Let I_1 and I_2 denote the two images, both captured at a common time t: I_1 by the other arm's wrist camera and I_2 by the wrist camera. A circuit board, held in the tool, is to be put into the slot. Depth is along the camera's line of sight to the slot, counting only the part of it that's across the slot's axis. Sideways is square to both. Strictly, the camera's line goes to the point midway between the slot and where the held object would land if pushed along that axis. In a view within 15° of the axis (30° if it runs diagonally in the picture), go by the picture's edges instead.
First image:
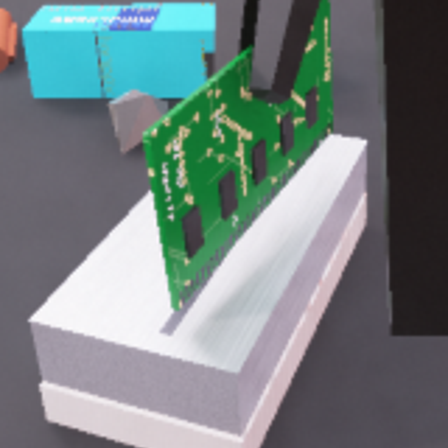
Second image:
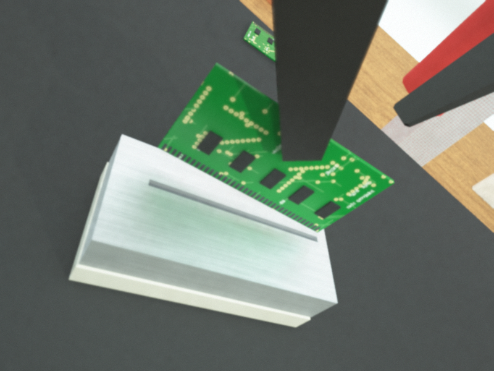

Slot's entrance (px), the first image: [239, 228]
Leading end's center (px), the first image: [264, 207]
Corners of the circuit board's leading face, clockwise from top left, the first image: [325, 133], [330, 134], [182, 306], [176, 304]
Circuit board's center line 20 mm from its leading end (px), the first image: [258, 135]
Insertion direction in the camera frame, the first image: [0.01, 0.88, 0.48]
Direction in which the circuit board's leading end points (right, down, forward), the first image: [0.05, 0.86, 0.51]
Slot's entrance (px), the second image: [242, 213]
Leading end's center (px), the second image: [244, 193]
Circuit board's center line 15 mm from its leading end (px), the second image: [267, 172]
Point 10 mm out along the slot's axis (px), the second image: [255, 200]
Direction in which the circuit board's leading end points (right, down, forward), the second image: [-0.56, 0.52, 0.64]
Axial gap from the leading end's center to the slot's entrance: 5.9 mm
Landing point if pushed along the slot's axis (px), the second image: [237, 201]
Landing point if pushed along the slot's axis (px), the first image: [265, 228]

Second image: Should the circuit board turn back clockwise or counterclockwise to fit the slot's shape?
counterclockwise

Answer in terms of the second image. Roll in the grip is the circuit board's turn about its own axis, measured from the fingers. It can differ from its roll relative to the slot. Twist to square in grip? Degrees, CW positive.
-7.2°

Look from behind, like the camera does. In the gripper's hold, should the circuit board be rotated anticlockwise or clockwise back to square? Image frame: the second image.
It should be rotated anticlockwise by 7.2 degrees.

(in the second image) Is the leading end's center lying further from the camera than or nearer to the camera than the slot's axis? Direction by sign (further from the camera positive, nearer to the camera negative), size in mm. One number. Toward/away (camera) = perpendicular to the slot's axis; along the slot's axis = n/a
+3.6

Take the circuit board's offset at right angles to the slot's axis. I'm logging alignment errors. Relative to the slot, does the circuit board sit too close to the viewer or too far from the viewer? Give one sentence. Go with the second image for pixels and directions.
It sits too far from the viewer.

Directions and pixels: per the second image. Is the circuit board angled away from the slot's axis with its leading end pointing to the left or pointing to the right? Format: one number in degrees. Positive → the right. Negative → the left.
-3.3

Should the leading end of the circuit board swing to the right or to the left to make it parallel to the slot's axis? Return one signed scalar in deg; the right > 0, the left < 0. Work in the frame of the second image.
+3.3
